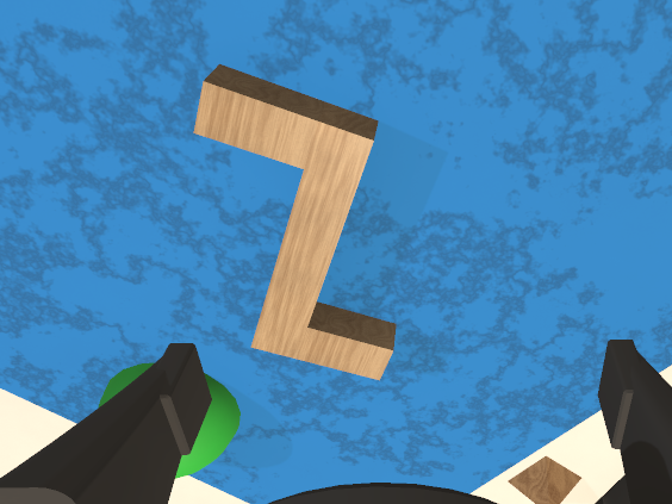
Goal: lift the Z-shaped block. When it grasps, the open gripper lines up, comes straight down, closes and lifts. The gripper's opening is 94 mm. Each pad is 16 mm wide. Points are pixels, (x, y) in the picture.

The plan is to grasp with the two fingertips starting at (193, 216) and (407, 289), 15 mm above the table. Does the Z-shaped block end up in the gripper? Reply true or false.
true
